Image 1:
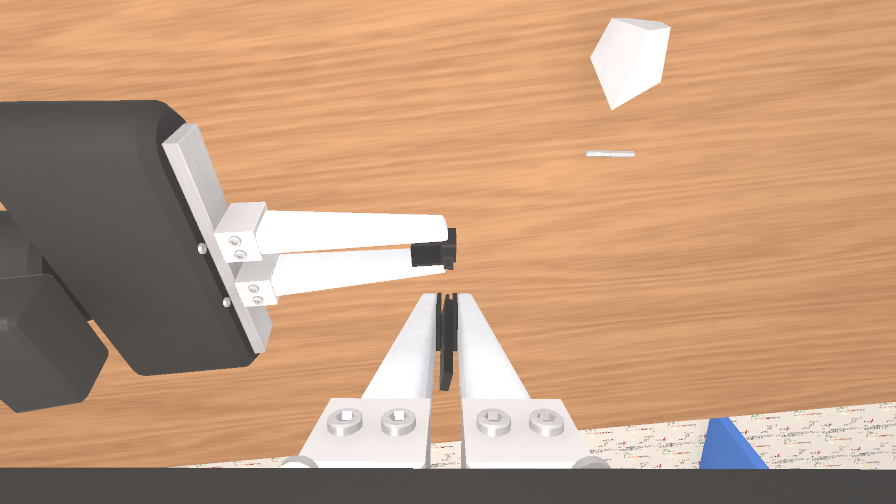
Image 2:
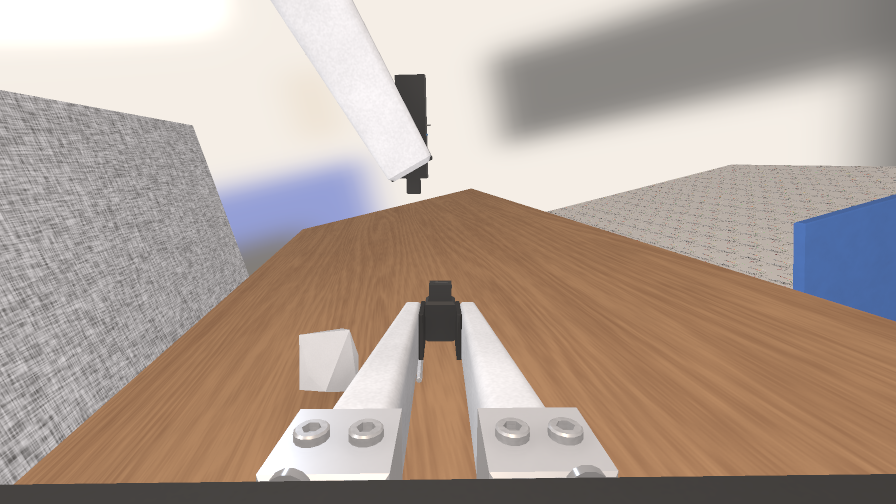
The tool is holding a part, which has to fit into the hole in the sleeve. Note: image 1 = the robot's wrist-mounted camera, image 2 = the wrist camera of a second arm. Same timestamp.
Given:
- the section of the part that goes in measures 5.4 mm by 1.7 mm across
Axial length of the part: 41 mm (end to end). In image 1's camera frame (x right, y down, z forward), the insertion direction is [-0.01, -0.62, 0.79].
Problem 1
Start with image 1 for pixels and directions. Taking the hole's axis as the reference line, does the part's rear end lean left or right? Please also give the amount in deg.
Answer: 0°
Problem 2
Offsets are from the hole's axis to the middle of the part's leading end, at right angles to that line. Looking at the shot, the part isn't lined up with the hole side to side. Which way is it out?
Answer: Left
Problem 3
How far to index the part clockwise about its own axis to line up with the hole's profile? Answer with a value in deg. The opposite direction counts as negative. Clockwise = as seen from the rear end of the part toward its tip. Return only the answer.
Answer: -8
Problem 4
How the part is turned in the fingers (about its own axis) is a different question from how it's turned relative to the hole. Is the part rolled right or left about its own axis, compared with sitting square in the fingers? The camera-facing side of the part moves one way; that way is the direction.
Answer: right
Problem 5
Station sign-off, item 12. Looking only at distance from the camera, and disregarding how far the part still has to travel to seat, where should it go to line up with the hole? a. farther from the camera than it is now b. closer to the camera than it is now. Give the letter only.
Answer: a
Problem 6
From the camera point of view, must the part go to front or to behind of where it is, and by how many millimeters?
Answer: To behind, 10.0 mm
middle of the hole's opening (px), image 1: (448, 263)
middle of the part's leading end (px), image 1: (446, 298)
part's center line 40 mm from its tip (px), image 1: (446, 380)
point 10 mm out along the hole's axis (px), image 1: (448, 276)
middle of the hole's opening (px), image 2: (440, 282)
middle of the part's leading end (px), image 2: (413, 193)
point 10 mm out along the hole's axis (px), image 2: (440, 258)
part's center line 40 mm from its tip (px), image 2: (410, 77)
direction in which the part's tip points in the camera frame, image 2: [0.01, 0.97, 0.25]
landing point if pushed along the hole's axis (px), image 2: (415, 283)
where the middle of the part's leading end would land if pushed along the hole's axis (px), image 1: (446, 247)
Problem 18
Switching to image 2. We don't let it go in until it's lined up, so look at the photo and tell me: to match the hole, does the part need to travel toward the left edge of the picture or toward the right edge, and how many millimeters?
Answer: Toward the right edge, 10.0 mm
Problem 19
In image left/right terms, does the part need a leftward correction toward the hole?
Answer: No
